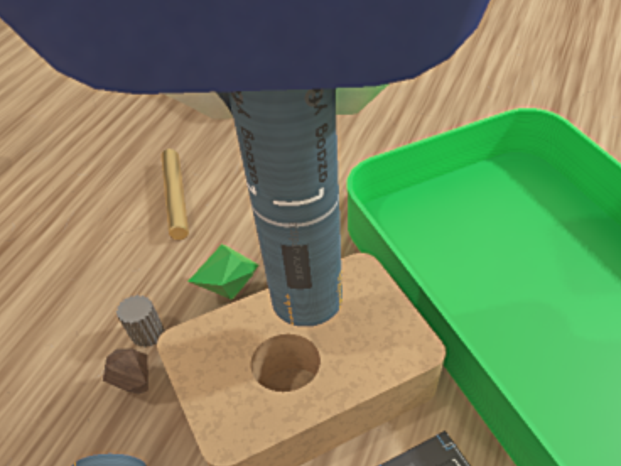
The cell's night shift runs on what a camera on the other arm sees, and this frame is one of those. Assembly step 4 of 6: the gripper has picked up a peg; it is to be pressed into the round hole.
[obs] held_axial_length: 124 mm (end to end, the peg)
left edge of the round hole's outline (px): (250, 367)
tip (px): (307, 298)
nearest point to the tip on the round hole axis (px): (278, 328)

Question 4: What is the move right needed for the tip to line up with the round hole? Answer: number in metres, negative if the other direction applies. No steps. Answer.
-0.014

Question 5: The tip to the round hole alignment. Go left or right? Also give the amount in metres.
left, 0.014 m

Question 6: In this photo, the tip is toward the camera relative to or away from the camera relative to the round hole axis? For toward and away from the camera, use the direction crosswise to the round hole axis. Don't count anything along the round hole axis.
away

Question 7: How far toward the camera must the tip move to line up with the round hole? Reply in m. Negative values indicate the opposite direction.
0.014
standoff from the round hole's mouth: 0.025 m
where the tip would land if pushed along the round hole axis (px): (311, 333)
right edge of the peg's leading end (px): (341, 293)
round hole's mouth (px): (285, 361)
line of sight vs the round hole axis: 34°
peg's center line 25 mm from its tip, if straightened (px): (302, 256)
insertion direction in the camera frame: [0.01, 0.54, 0.84]
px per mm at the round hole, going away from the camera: 1.8
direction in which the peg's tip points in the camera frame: [0.01, 0.54, 0.84]

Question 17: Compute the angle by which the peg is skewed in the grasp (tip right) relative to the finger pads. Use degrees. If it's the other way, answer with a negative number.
0
